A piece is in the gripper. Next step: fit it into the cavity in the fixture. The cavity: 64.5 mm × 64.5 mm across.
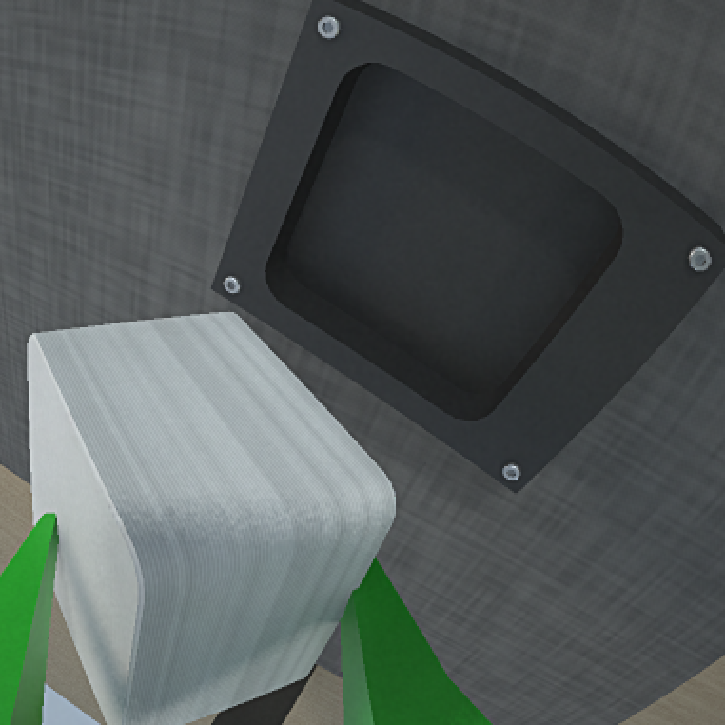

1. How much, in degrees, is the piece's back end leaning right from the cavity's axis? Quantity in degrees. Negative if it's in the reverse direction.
-33
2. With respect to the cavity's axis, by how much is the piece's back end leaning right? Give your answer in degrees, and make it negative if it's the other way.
-33
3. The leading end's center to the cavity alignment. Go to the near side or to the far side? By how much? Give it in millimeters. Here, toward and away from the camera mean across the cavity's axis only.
41.2 mm to the near side
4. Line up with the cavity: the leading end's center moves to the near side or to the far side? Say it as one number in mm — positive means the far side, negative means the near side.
-41.2
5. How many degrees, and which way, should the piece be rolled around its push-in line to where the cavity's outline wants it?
14° clockwise.
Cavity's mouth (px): [427, 255]
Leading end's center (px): [267, 499]
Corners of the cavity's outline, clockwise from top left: [352, 48], [640, 223], [474, 433], [255, 288]
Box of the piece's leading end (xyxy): [188, 301, 408, 686]
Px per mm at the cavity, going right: 4.7
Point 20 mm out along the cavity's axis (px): [402, 293]
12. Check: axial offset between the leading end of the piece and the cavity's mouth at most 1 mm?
No
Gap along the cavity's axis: 45.1 mm
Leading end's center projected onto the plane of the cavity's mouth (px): [350, 383]
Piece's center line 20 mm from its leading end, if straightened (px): [216, 568]
